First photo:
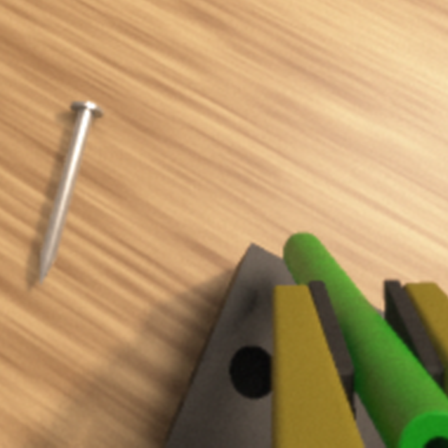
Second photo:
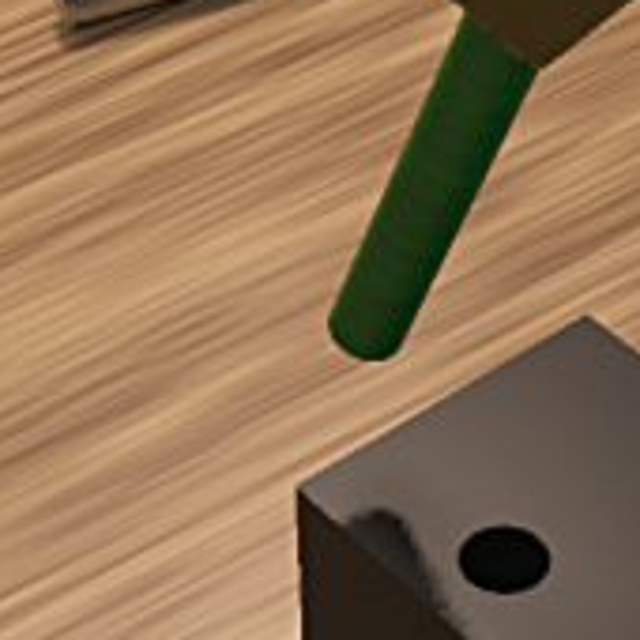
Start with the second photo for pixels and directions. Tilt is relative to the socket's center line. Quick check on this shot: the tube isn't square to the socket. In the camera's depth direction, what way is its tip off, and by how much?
Away from the camera, 10°
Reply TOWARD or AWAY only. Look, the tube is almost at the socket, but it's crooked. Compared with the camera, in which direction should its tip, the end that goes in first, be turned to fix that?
TOWARD
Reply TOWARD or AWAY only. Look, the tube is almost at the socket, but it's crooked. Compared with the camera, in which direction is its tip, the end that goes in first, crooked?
AWAY
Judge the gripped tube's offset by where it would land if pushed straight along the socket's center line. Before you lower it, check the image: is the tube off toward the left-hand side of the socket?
Yes
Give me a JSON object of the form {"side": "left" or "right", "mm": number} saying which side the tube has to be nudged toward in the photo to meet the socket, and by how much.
{"side": "right", "mm": 16}
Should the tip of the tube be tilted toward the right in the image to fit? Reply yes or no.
yes
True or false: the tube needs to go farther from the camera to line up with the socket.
False
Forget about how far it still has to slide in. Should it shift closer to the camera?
Yes
